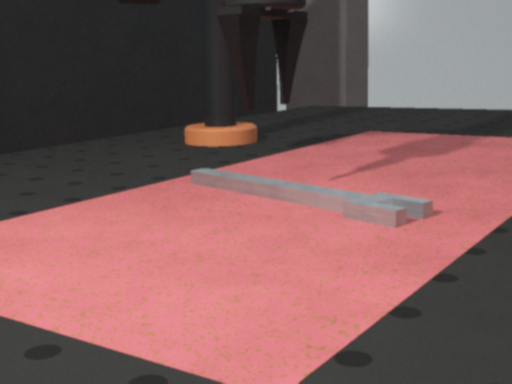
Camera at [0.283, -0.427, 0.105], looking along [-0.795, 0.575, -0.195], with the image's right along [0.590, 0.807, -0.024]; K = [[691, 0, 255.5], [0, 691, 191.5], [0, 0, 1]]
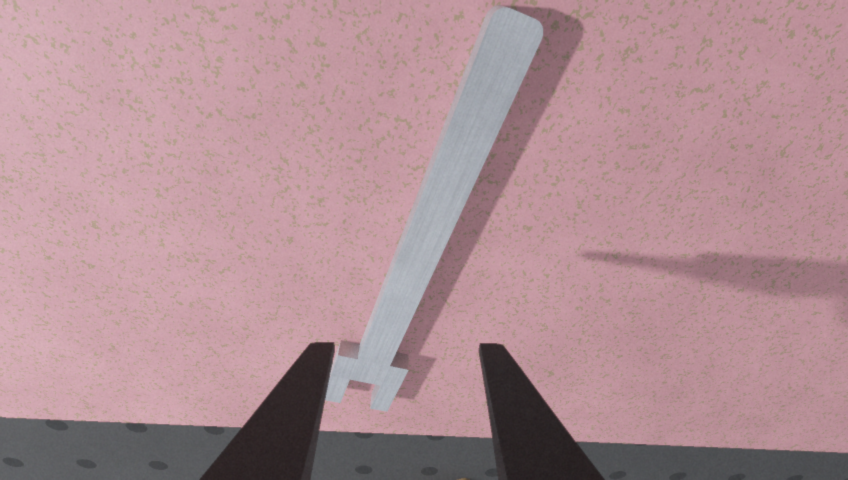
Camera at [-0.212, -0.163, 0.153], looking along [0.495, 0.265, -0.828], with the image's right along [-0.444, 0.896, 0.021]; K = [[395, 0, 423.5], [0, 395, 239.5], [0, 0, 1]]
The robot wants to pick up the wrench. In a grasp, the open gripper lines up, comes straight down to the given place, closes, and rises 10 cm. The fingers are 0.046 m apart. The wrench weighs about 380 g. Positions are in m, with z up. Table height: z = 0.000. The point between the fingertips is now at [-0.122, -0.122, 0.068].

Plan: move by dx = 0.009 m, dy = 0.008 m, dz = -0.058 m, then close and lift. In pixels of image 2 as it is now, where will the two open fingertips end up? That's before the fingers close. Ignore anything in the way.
[367, 263] and [467, 265]

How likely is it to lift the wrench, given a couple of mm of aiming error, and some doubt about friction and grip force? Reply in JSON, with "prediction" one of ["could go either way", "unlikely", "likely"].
{"prediction": "could go either way"}

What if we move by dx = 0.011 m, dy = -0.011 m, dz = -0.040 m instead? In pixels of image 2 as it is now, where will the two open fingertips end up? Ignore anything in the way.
[316, 276] and [429, 278]

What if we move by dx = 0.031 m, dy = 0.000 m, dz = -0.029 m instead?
[321, 337] and [431, 338]

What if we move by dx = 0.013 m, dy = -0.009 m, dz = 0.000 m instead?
[295, 361] and [435, 362]

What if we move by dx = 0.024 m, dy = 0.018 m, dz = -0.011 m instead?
[363, 375] and [483, 375]
